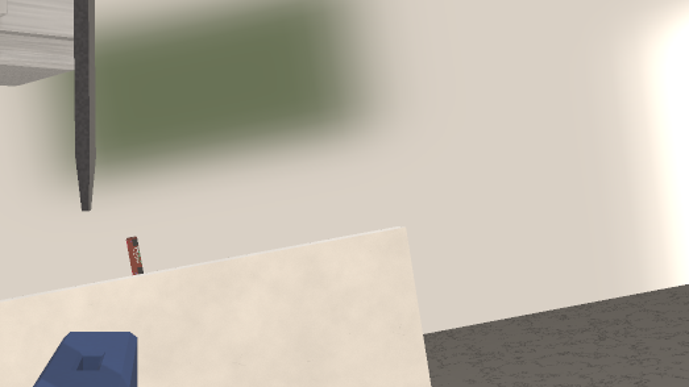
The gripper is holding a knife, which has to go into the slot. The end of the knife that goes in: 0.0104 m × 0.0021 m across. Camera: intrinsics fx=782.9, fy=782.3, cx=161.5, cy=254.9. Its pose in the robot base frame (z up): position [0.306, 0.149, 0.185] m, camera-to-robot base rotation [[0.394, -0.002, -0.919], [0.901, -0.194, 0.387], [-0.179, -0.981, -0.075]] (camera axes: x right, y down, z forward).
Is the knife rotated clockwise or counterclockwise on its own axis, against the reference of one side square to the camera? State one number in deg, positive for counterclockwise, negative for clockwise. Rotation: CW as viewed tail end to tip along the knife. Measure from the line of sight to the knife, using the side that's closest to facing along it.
-6
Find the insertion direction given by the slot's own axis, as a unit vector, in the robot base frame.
[-0.09, -0.16, -0.98]
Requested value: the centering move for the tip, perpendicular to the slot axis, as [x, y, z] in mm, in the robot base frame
[0.2, 0.1, 0.0]
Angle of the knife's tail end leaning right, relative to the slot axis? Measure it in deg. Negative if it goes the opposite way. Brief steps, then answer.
Tip at [86, 210]
20 mm back along its center line: [85, 75]
If it were straight, that would be at [85, 75]
The difference has a component of 0.0 px left
At about 6.81 px/mm, that's 0.0 / 6.81 = 0.0 mm
Its tail end leans asin(0.0 / 20) = 0° that way
Answer: 0
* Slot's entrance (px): [89, 360]
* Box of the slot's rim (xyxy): [74, 352, 101, 369]
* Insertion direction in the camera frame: [0.00, 1.00, 0.09]
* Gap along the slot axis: 22.8 mm
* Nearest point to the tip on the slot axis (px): [87, 210]
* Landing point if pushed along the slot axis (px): [87, 360]
